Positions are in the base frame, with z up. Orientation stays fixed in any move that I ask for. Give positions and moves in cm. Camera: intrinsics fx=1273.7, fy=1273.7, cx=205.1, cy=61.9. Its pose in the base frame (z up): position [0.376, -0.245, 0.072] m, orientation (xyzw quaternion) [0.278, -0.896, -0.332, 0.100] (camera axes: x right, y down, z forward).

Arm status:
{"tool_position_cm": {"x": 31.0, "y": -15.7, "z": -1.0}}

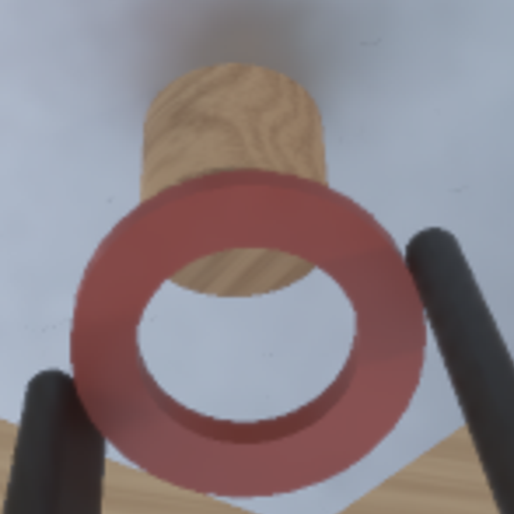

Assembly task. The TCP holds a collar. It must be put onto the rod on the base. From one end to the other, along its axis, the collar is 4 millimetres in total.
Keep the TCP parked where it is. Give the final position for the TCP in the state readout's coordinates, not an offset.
{"x": 31.0, "y": -15.7, "z": -1.0}
